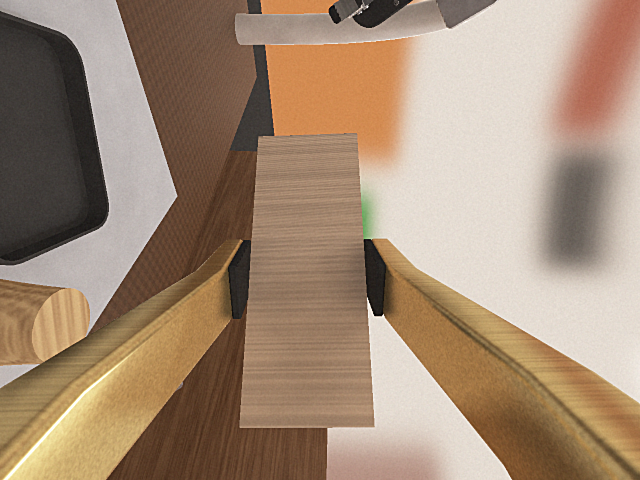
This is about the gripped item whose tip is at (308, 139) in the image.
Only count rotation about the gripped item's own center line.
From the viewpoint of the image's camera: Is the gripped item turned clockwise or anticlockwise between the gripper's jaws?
Anticlockwise
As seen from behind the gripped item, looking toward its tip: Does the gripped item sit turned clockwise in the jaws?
No
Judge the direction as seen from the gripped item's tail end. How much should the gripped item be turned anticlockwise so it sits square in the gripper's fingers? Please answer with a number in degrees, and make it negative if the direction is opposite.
-4
